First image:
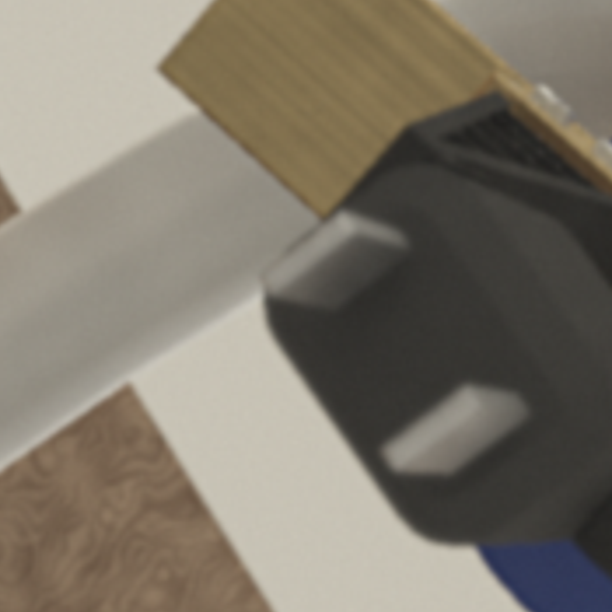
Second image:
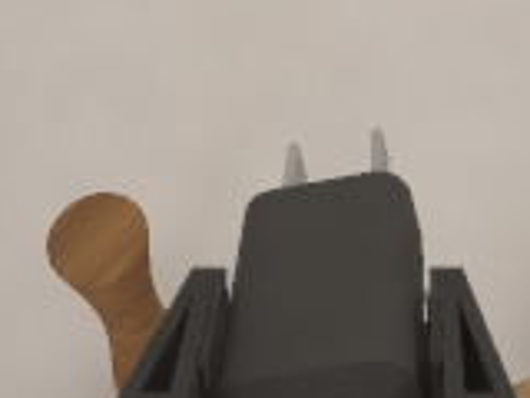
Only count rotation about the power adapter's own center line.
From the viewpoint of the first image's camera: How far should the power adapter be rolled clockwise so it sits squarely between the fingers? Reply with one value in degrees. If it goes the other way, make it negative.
-12
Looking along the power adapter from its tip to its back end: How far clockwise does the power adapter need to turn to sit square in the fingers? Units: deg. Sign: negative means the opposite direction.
-12
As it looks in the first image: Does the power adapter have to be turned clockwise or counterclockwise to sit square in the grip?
Counterclockwise
